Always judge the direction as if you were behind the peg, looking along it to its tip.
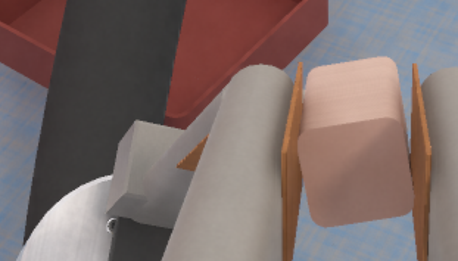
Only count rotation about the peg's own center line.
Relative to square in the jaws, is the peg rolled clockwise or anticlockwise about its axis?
anticlockwise
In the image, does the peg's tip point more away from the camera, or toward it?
away
